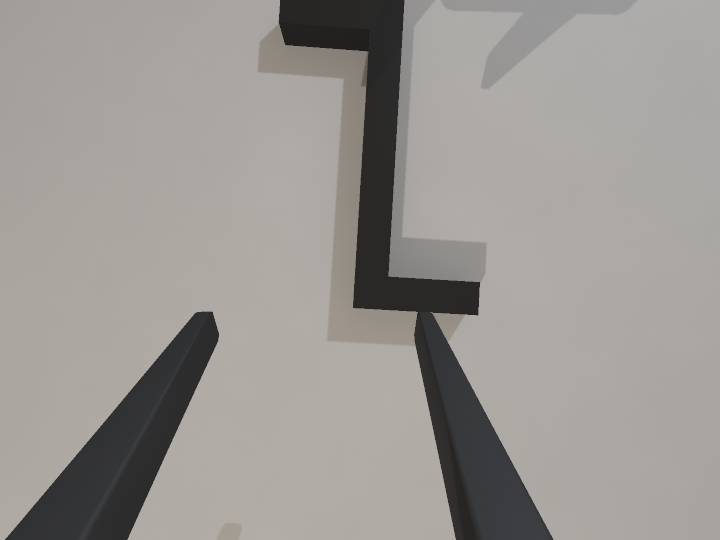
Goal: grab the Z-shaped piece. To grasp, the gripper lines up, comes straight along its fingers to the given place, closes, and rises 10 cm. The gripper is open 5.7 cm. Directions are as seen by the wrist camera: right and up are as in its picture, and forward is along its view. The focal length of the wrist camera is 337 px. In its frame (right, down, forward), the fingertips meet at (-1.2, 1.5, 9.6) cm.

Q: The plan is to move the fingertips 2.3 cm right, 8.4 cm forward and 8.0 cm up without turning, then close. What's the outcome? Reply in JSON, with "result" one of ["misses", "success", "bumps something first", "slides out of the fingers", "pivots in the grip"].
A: {"result": "success"}

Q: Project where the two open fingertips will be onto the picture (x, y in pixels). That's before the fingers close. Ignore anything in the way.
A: (326, 148) and (432, 150)

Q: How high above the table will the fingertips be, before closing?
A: 1.0 cm

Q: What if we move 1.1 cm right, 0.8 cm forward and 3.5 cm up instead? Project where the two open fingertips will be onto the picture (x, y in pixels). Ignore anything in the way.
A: (264, 207) and (448, 209)

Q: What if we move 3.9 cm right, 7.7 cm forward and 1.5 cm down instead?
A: (355, 329) and (465, 329)
